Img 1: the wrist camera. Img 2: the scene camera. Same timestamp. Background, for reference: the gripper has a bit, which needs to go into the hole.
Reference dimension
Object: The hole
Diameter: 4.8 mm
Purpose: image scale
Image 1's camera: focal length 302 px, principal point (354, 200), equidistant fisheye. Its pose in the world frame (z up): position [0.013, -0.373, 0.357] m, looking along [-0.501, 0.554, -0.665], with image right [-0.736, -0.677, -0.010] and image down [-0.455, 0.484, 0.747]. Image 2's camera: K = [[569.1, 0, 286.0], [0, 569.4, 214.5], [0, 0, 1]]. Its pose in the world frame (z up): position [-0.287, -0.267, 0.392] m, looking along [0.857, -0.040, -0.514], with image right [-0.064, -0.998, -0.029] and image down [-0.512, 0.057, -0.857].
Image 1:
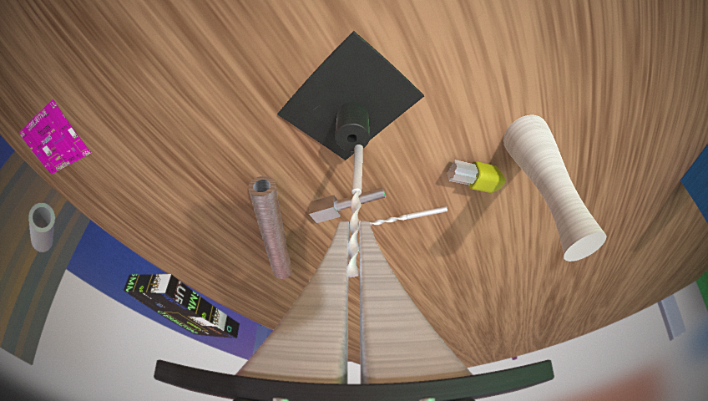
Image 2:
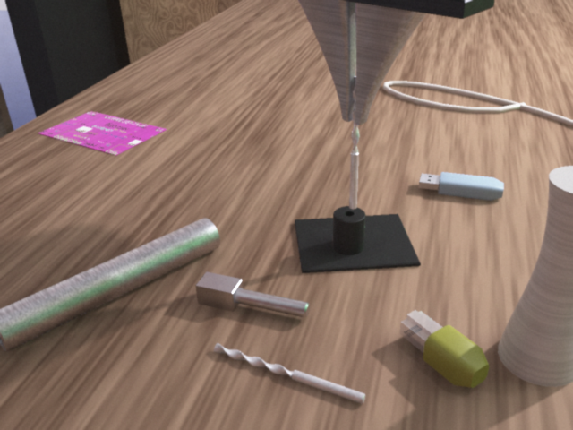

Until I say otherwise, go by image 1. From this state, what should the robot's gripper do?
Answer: Shift the bit 3.1 mm left and 1.2 mm closer to the camera. Then guide it straight in.
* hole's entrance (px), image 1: (352, 138)
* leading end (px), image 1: (358, 147)
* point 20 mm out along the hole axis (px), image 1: (351, 167)
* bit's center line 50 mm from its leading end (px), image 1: (354, 236)
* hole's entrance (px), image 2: (349, 213)
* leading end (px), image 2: (352, 207)
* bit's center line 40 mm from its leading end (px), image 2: (355, 131)
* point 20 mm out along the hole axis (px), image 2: (350, 178)
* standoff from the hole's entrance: 5.1 mm
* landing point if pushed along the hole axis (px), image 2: (352, 216)
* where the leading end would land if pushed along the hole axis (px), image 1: (358, 140)
